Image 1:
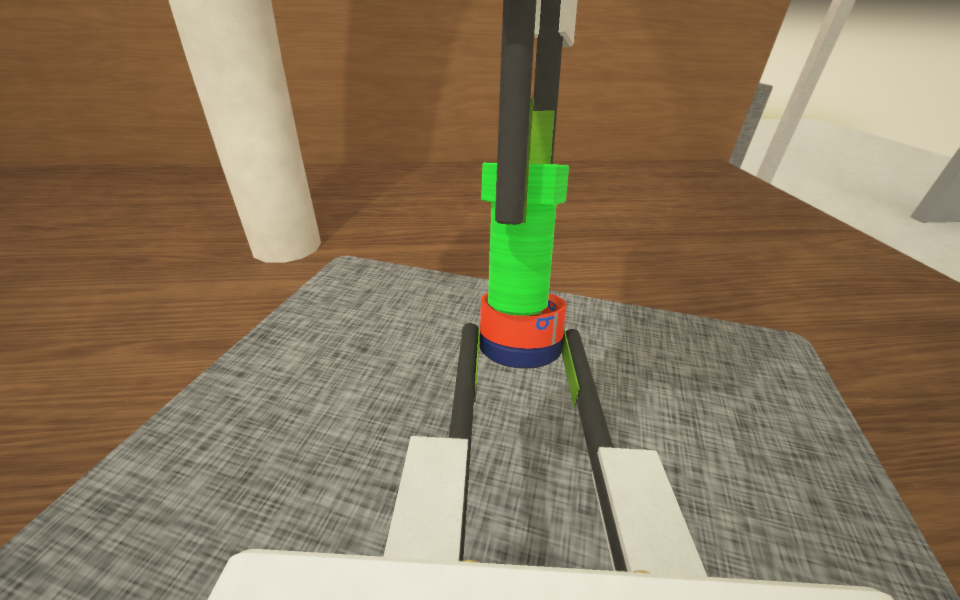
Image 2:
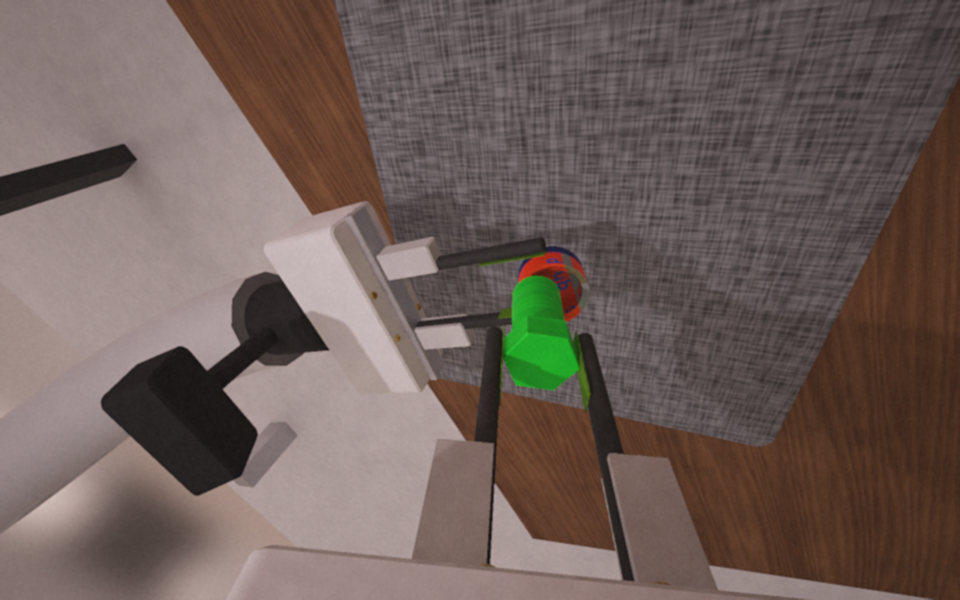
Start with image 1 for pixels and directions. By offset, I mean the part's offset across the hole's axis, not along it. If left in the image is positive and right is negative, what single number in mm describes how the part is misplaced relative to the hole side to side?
+2.3 mm
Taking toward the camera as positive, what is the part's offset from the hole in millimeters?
9.0 mm
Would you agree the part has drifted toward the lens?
Yes
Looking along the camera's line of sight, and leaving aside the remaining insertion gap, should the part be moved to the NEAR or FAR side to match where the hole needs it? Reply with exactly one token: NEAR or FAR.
FAR
